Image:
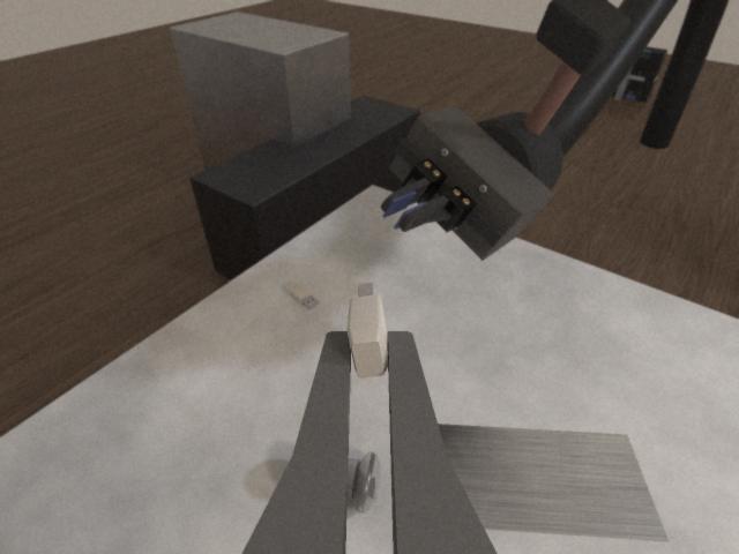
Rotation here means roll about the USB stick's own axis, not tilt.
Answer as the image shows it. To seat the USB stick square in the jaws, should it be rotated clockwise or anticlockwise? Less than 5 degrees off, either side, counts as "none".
Clockwise

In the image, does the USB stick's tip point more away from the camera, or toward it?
Away
